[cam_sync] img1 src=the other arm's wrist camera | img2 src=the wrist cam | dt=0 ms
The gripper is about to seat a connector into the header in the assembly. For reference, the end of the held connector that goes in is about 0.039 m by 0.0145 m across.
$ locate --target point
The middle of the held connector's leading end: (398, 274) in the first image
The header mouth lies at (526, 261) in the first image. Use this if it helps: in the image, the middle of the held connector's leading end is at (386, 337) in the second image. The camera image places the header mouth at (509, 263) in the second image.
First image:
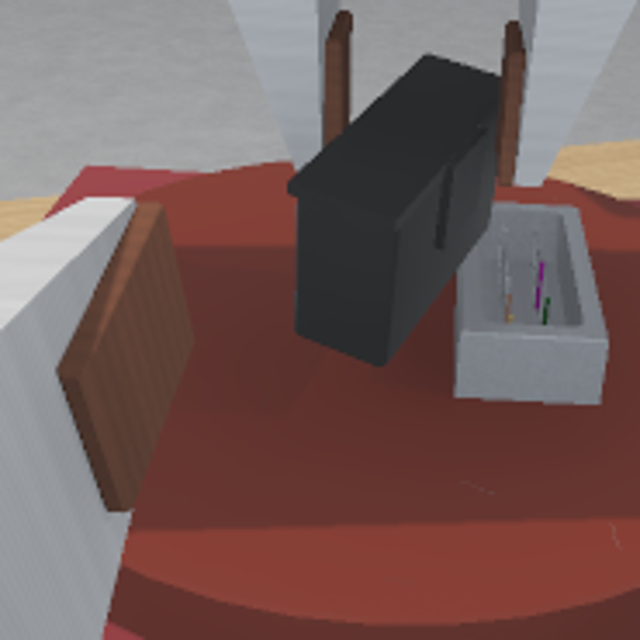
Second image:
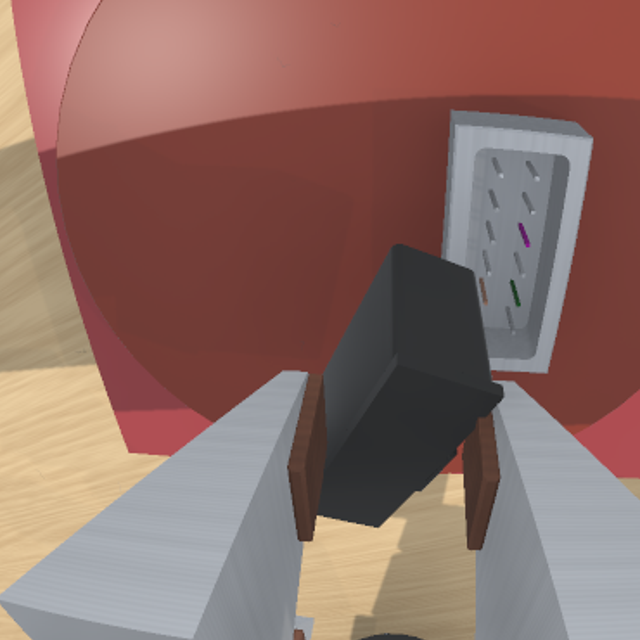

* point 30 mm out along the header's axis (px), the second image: (540, 372)

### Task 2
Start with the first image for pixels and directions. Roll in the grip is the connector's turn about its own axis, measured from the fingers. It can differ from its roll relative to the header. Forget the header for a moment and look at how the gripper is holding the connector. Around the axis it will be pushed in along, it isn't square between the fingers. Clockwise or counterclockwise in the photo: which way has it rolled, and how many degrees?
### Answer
clockwise, 23 degrees

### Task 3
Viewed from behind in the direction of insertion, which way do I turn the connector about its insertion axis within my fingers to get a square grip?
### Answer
Anticlockwise
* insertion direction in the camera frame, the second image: [0.08, -0.65, 0.76]

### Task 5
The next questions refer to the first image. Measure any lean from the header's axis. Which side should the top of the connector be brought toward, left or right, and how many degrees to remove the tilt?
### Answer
Left, 3°

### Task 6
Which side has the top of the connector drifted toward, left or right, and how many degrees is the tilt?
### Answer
Right, 3°
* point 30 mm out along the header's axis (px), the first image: (545, 86)
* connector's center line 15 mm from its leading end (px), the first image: (406, 193)
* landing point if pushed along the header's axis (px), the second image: (387, 325)

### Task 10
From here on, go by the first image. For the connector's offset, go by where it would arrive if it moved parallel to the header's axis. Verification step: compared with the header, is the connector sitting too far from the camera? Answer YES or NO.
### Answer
NO

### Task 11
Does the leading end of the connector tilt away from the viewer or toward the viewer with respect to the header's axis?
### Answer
away

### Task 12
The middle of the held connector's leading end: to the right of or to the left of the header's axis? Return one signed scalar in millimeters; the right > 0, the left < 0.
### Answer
-19.8

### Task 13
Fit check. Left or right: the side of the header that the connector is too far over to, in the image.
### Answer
Left

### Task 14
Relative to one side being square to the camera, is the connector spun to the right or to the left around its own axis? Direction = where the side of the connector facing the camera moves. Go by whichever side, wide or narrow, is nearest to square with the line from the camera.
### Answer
left
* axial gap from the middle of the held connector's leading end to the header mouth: 3.8 mm

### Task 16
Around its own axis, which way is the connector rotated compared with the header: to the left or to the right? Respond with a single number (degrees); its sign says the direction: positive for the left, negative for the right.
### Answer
+23
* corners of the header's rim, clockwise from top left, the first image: (478, 207), (562, 212), (584, 327), (482, 321)
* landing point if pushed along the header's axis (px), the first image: (397, 296)

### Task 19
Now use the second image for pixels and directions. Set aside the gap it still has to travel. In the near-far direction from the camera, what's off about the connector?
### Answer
It's too far from the camera.

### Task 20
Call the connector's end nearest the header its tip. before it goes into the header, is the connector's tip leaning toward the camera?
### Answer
yes
